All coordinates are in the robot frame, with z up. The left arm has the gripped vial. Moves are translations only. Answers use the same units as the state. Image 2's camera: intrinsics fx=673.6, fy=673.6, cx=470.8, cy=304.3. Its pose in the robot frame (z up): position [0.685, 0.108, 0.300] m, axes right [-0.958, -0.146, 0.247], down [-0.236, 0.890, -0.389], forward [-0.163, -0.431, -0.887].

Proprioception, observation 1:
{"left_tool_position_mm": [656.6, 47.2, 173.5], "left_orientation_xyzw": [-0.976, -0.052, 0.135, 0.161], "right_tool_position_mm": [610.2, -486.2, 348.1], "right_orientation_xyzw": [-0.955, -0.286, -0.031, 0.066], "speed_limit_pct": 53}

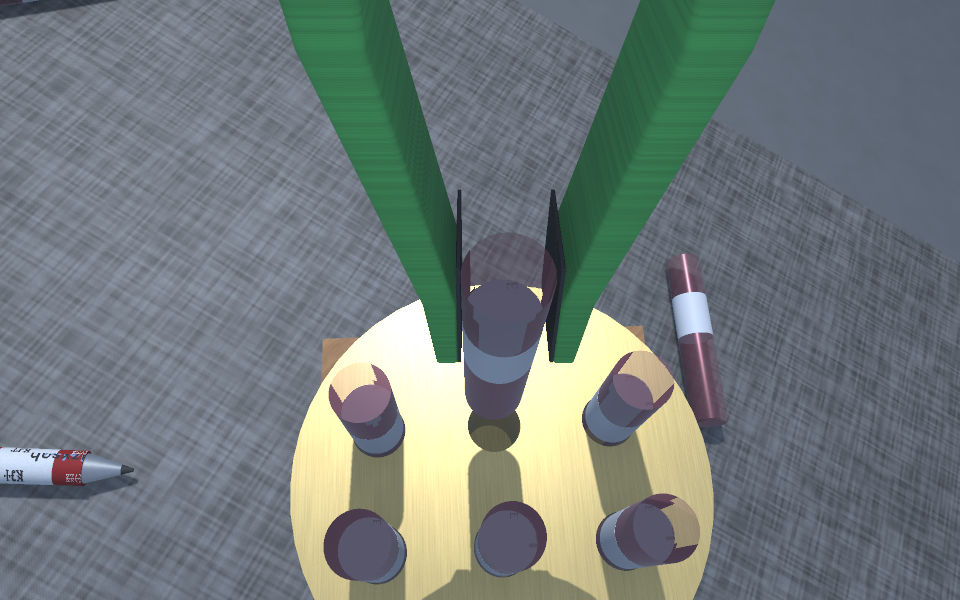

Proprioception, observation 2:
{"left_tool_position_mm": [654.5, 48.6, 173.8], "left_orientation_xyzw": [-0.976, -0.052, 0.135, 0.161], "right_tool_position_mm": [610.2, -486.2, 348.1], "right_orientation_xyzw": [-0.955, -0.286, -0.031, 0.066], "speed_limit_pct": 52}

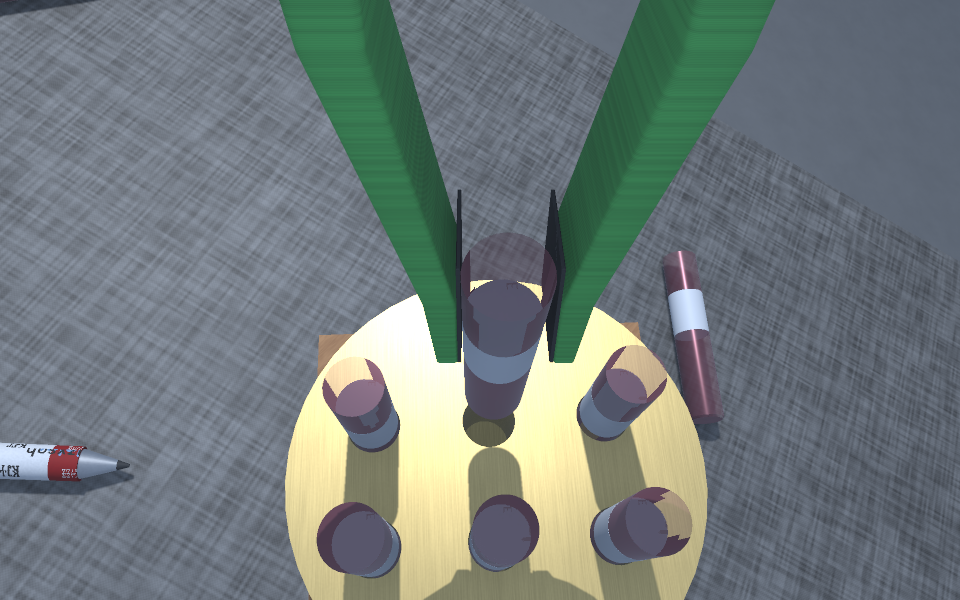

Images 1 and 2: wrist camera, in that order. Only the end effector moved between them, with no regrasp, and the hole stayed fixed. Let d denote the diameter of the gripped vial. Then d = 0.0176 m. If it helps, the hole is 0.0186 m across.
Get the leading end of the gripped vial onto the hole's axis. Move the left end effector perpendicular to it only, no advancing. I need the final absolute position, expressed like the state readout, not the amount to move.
[654.4, 49.6, 173.8]
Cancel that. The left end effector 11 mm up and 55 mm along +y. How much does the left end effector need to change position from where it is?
[0.0, 55.0, 11.0]
